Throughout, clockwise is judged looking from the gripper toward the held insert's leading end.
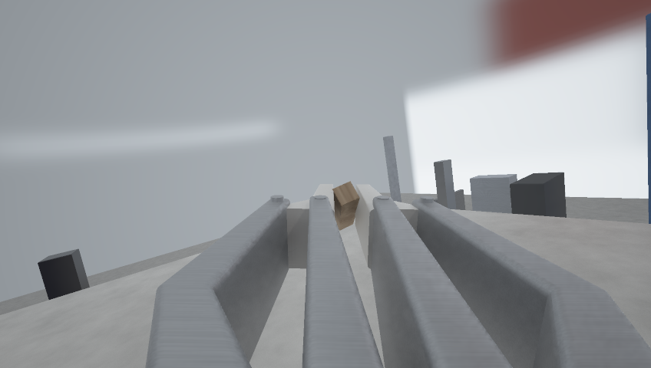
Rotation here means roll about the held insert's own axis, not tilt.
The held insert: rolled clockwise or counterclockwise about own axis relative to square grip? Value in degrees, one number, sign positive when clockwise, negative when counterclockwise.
-26

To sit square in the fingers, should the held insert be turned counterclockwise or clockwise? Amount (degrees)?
clockwise, 26°
